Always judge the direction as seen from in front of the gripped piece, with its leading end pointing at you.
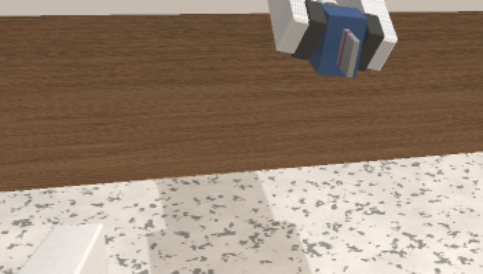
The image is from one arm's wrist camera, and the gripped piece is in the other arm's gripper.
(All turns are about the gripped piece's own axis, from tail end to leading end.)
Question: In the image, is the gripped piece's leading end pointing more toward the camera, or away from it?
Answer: Toward
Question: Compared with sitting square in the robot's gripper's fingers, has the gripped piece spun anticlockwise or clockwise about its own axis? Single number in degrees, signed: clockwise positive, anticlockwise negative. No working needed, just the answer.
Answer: -7
